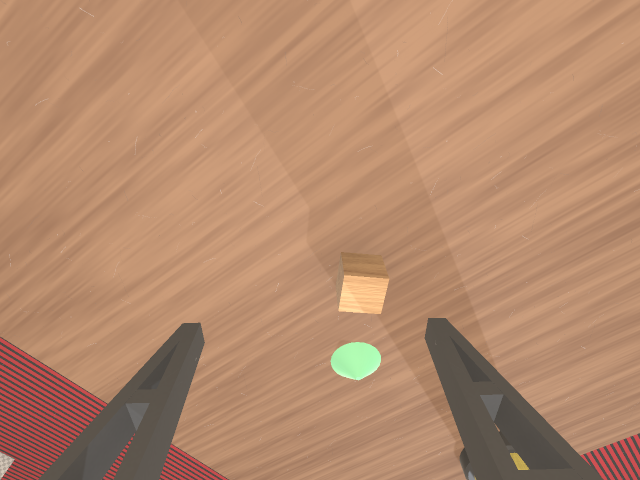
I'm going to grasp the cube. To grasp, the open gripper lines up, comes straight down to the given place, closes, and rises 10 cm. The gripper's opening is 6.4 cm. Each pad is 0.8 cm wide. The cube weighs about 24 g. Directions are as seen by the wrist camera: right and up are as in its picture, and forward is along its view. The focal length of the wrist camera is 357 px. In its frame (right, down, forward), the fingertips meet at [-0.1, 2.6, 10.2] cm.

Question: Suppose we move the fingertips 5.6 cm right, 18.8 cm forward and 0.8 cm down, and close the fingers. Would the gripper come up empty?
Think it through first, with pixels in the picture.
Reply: Open fingertips: [347, 282] and [426, 280]
Their height above the table: 1.6 cm
Way in: a finger hits the cube at [350, 292].
Answer: Yes

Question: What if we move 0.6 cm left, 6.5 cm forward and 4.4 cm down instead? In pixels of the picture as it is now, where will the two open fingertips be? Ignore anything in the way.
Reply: [234, 390] and [371, 387]
